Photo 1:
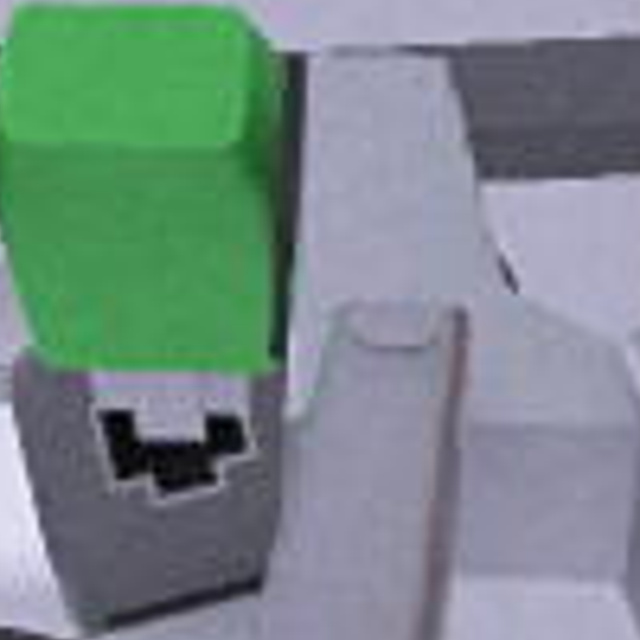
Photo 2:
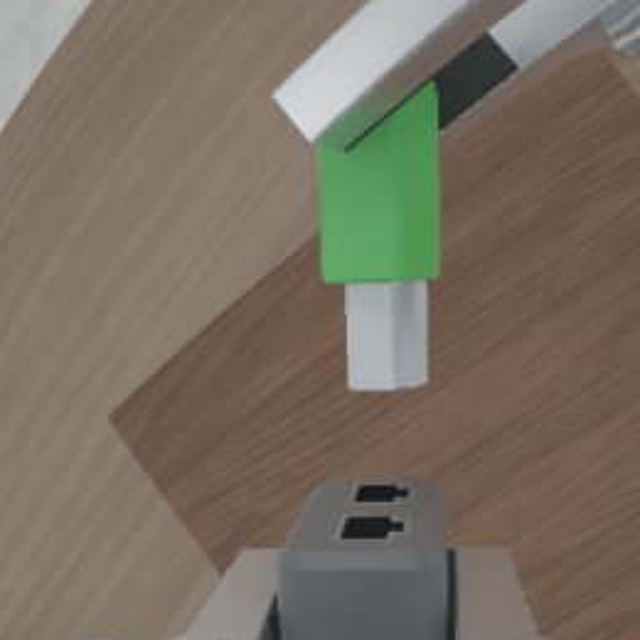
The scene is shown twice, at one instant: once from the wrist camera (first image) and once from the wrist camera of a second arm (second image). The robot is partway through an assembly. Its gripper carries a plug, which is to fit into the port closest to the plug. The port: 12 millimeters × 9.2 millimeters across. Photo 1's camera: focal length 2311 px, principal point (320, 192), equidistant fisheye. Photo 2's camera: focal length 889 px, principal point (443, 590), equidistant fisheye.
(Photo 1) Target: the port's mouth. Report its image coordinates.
(173, 431)
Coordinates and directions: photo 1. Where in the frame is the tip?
(176, 374)
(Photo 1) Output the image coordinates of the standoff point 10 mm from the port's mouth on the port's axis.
(167, 390)
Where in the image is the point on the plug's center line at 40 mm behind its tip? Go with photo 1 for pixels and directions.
(135, 136)
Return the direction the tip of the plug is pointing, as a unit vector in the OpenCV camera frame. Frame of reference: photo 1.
[0.01, 0.44, 0.90]
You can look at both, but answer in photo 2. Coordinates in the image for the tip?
(385, 384)
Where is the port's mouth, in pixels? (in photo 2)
(366, 527)
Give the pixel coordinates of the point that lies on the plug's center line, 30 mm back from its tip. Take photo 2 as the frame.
(381, 175)
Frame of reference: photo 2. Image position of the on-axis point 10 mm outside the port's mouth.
(364, 461)
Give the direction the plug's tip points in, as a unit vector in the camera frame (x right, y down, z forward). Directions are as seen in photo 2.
[0.01, 0.93, 0.37]
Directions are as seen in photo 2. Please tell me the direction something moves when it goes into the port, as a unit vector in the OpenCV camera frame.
[0.00, 0.94, 0.35]
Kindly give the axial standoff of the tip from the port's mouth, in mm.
21.3 mm
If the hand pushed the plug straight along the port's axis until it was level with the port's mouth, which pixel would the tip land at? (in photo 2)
(388, 526)
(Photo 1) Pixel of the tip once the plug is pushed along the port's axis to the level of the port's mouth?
(186, 463)
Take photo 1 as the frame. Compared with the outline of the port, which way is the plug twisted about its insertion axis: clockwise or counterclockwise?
It's twisted clockwise.
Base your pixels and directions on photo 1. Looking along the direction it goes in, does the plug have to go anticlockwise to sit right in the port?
Yes
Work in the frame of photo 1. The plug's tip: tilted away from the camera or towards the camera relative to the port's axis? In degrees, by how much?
0 deg
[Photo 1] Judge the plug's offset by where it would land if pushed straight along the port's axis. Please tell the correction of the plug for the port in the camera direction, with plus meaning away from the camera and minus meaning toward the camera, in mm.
+3.1 mm
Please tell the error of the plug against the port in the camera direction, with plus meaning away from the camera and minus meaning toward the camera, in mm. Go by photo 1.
-3.1 mm
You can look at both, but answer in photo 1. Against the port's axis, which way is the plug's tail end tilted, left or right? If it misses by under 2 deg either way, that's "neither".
neither
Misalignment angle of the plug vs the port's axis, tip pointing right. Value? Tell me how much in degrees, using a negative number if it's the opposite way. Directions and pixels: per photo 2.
1
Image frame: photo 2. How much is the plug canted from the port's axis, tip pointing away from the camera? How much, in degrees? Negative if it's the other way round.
1
